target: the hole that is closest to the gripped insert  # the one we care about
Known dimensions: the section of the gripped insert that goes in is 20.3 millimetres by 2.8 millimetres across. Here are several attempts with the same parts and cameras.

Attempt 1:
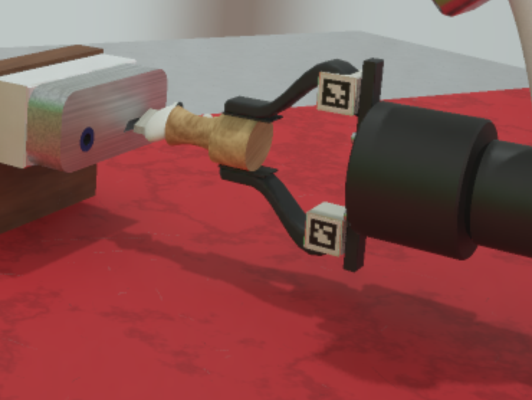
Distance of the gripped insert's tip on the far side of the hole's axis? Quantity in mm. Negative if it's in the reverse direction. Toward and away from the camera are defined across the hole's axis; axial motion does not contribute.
+2.5
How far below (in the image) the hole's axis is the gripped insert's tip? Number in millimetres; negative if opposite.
-2.6
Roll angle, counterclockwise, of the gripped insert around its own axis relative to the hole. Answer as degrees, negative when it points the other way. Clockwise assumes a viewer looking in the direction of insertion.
+23

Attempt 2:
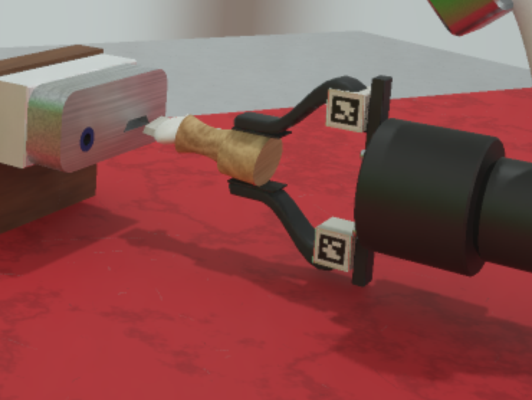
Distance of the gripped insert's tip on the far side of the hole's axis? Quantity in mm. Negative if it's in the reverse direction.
+10.0
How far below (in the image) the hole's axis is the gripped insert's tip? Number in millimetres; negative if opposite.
-1.6
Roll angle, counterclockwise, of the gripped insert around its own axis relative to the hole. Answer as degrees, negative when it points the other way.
+10
